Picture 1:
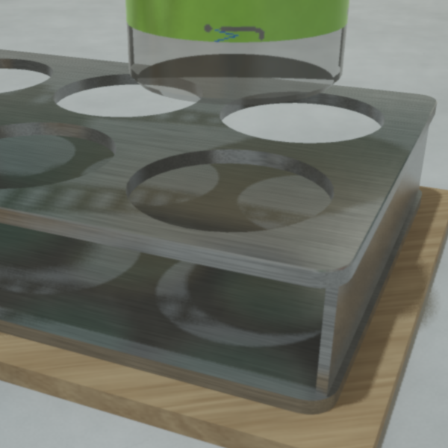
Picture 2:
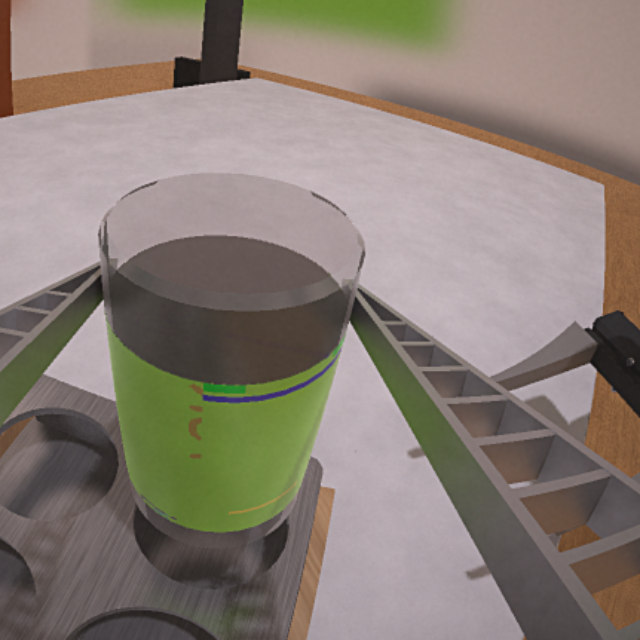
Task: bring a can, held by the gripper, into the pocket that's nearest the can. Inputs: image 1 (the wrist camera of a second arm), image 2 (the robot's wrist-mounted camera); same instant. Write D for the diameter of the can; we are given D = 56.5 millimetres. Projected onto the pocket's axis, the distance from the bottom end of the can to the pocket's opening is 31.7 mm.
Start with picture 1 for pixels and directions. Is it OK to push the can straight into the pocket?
Yes. It's lined up and straight, so slide it straight in.

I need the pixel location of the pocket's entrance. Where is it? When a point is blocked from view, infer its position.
(229, 185)

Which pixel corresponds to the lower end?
(234, 76)

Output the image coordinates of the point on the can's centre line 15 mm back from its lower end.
(236, 17)

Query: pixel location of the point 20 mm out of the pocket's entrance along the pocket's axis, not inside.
(230, 118)

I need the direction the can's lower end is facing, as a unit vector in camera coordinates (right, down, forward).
[0.00, 0.86, 0.51]

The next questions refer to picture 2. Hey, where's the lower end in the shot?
(214, 477)

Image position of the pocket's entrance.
(211, 519)

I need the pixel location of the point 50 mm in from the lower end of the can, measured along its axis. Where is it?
(221, 381)

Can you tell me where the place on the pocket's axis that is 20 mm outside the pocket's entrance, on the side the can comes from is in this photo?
(213, 496)

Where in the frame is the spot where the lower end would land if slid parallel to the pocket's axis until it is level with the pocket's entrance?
(211, 517)

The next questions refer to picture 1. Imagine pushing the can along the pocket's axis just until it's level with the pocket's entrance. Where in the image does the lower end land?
(232, 186)
